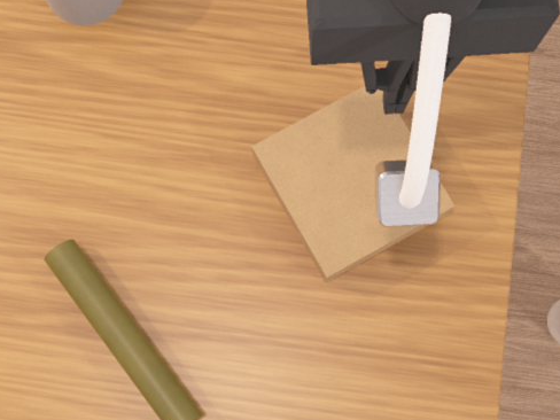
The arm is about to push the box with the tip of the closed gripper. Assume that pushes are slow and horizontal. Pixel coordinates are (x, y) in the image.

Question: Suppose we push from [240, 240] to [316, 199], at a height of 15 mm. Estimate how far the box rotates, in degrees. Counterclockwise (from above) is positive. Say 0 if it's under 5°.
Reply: 0
